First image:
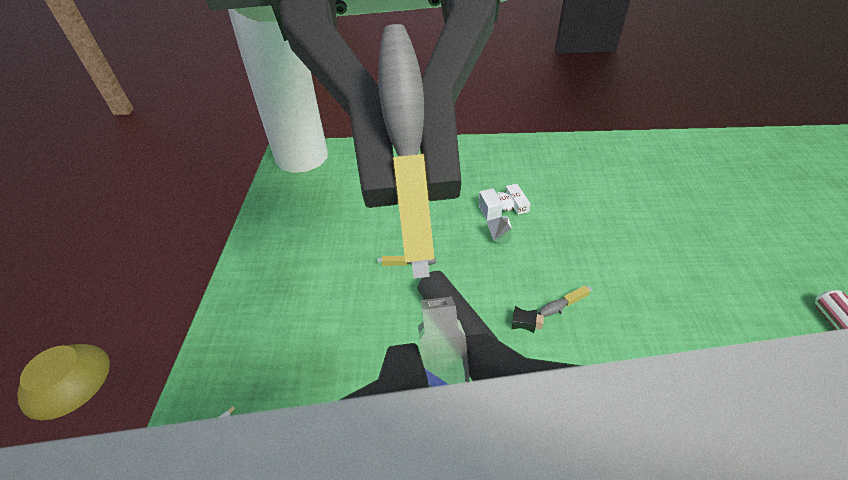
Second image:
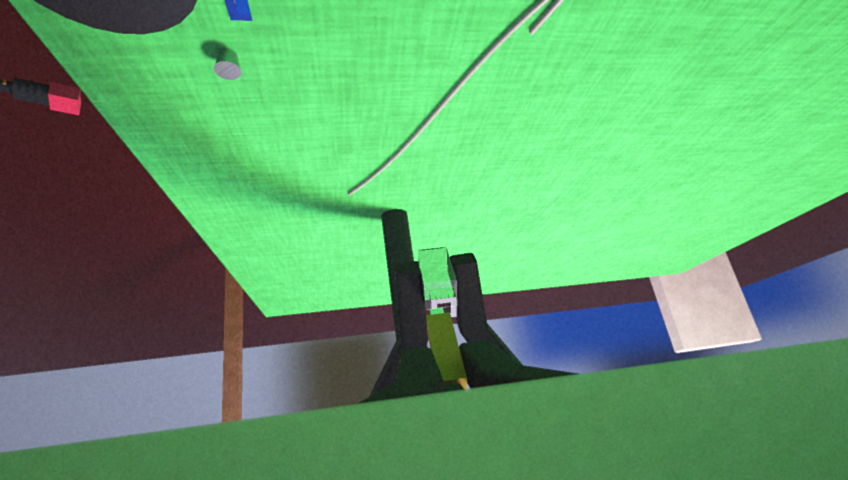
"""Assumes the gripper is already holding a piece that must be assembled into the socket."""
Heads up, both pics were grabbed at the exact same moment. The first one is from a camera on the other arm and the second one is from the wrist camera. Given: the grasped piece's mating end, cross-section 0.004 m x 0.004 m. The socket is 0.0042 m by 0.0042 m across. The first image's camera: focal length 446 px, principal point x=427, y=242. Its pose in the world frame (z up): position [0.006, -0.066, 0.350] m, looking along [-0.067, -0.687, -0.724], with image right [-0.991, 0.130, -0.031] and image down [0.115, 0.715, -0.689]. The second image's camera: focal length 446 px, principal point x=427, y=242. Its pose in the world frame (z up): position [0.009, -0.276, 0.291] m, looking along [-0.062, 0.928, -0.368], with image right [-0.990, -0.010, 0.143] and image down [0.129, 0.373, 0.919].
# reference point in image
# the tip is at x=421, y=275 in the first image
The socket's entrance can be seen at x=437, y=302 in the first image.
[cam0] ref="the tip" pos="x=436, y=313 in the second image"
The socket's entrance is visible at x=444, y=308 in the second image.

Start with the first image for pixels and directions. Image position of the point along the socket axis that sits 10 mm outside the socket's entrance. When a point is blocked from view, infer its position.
x=433, y=264
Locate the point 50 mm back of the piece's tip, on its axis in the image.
x=399, y=73
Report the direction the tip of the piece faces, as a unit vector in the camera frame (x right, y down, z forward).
[0.10, 0.98, 0.16]
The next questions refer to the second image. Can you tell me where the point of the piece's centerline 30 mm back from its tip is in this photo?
x=452, y=388
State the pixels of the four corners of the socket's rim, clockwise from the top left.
x=437, y=304, x=450, y=302, x=450, y=312, x=438, y=314
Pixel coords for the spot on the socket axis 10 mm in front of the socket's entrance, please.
x=449, y=328
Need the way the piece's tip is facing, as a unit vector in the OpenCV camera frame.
[-0.12, -0.50, 0.86]
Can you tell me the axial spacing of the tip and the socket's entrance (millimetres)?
6.5 mm
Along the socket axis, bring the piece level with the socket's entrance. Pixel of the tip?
x=433, y=300
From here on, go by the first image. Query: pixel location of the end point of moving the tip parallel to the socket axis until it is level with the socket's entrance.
x=423, y=300
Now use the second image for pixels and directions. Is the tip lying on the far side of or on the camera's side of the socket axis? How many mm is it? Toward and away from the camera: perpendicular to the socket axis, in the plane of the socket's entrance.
Camera's side, 4.3 mm
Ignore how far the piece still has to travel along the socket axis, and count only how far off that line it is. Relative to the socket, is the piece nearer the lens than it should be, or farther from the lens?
Nearer
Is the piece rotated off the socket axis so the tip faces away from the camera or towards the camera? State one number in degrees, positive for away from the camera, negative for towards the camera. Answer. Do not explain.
0
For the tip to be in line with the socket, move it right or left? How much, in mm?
Right, 2.7 mm
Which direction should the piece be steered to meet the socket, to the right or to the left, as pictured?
It should be steered to the right.
